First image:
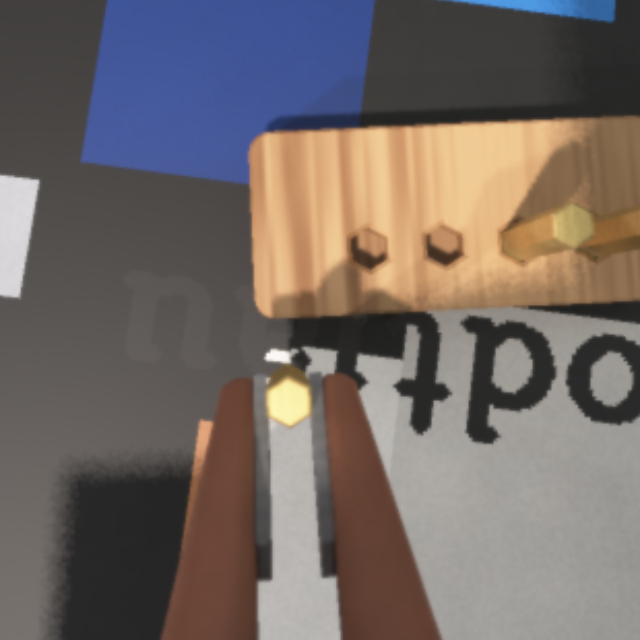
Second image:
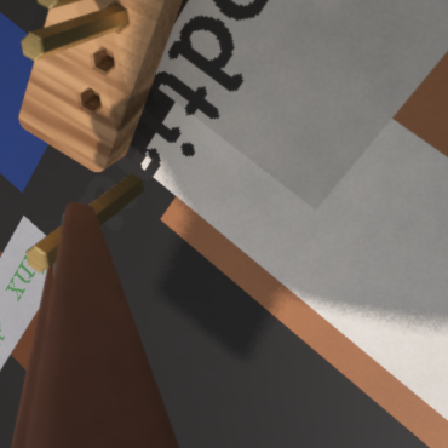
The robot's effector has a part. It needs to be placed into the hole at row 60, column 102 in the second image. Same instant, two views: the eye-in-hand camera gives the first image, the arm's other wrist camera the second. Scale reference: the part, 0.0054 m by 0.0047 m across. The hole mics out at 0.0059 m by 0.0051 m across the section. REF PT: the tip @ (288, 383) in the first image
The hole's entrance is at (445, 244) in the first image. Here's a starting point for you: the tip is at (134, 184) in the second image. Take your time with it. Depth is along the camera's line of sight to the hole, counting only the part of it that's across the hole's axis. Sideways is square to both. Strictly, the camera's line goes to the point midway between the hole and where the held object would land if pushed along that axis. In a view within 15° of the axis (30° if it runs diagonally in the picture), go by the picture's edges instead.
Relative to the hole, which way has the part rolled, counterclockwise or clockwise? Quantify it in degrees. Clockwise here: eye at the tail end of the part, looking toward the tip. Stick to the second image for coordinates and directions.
0°

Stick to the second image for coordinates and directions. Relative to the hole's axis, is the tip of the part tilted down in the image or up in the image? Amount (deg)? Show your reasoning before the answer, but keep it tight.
Tip at (134, 184)
30 mm back along its center line: (60, 241)
If it were straight, that would be at (60, 240)
The difference has a component of 0.9 px down in the image
At about 5.37 px/mm, that's 0.9 / 5.37 = 0.2 mm
Its tail end leans asin(0.2 / 30) = 0° that way
Answer: 0°

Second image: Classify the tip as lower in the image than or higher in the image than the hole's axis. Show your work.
Tip at (134, 184), hole at (102, 60)
Gap along the axis ≈ 1.3 mm
Pushed straight in, it lands at (137, 182)
Its miss has a component of 123.0 px down in the image
Scale that way ≈ 4.52 px/mm
Offset = 123.0 / 4.52 = 27.2 mm
Answer: lower
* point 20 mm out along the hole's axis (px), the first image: (467, 235)
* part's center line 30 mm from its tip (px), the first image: (288, 397)
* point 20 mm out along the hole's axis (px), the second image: (51, 81)
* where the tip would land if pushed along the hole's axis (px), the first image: (288, 382)
